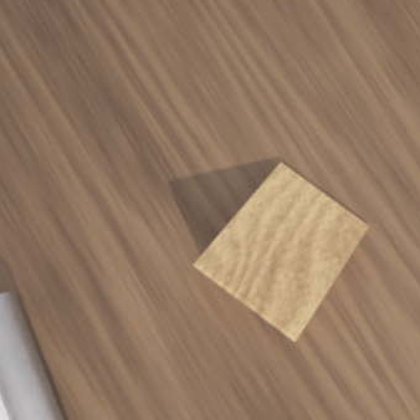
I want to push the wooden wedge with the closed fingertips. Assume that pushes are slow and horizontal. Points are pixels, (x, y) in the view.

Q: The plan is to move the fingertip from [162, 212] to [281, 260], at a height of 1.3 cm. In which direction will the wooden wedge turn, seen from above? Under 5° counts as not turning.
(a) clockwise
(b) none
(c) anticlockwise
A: b
